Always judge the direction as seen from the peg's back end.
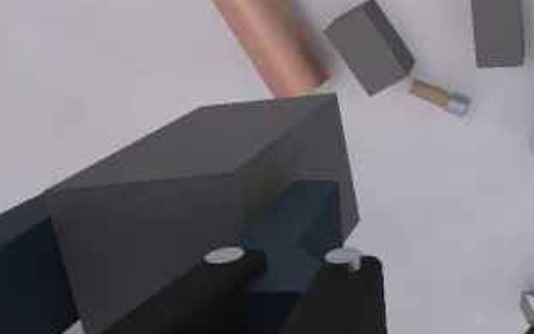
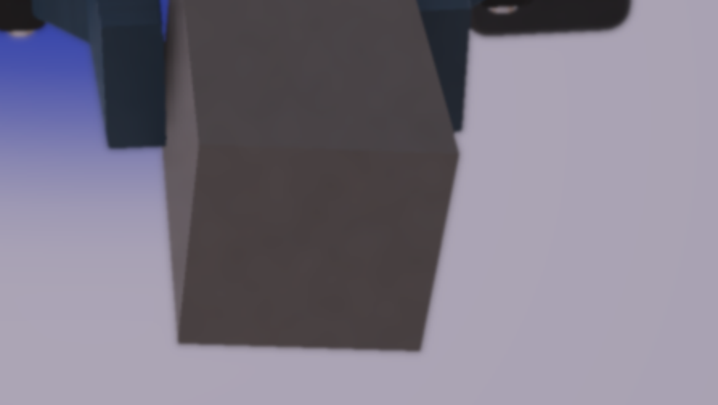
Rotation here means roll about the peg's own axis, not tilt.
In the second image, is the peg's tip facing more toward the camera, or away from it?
toward
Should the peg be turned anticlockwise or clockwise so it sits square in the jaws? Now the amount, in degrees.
clockwise, 6 degrees
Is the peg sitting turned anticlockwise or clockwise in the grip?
anticlockwise
